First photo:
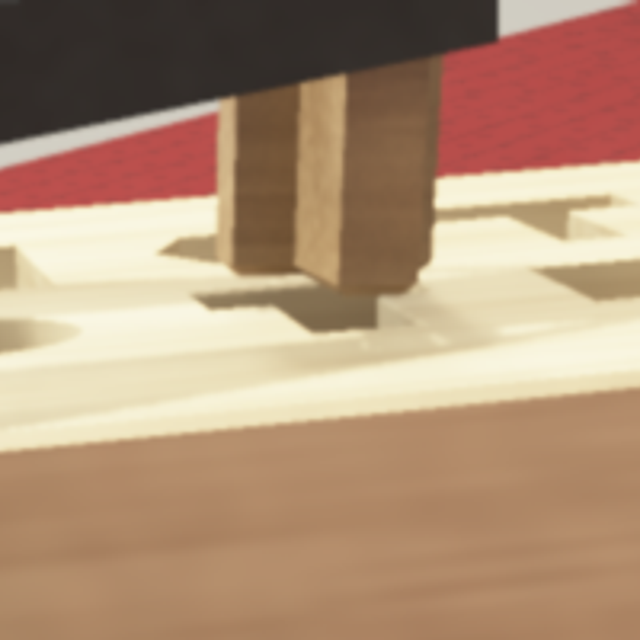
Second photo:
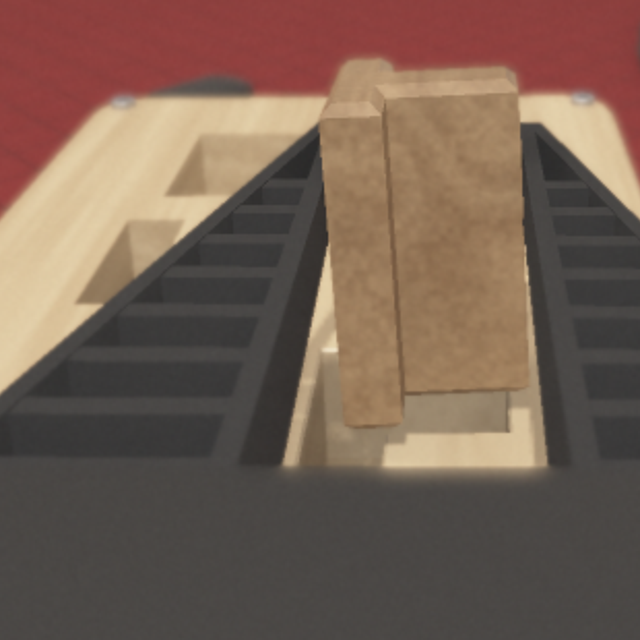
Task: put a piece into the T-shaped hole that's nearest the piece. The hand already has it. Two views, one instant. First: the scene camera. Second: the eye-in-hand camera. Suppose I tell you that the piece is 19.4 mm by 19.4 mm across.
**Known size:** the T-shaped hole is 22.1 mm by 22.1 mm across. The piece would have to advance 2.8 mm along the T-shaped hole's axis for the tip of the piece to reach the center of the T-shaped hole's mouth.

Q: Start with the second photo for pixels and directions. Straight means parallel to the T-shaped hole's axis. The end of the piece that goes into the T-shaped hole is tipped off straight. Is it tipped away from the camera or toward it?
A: toward

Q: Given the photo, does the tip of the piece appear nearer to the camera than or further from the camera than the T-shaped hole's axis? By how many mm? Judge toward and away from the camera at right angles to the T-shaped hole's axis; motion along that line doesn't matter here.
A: 0.2 mm nearer

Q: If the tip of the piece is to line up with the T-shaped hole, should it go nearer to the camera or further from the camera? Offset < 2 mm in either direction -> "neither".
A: neither

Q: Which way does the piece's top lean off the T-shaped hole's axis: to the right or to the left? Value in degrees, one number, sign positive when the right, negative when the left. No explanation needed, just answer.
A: -2.2

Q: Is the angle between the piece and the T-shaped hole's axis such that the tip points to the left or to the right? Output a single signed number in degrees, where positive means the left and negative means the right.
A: -2.2
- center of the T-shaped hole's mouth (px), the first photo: x=333, y=305
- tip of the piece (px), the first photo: x=344, y=282
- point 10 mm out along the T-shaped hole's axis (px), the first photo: x=332, y=195
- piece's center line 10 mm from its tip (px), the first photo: x=349, y=169
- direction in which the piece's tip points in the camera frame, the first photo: [-0.01, 0.94, 0.34]
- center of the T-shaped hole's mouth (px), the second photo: x=408, y=403
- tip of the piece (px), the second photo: x=440, y=381
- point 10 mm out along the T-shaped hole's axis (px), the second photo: x=406, y=324
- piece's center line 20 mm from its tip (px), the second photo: x=430, y=212
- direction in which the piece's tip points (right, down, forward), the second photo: [0.05, 0.97, 0.25]
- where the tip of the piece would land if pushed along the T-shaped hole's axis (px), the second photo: x=441, y=403
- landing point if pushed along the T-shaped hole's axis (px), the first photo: x=344, y=312
